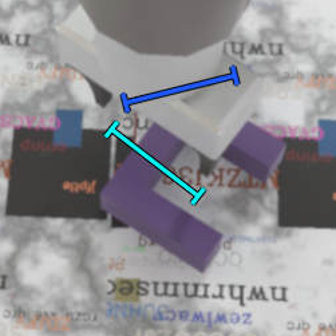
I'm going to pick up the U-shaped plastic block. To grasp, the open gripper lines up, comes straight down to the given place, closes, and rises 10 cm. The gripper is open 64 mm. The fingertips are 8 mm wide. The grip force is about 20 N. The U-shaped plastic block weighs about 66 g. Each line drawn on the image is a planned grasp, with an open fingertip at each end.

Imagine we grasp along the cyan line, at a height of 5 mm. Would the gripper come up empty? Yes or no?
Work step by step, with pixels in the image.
Open fingertips: (111, 129) and (198, 196)
Way in: clear.
The fingers overlap it by 18 mm from their tips.
Width at the pads: 18 mm
Once gripped, the pads press on it about 5° from head-on.
Weight: about 66 g
Center of mass: (183, 170), 19 mm horizontally from the middle of where it's gripped
The pads can hold that.
Answer: No
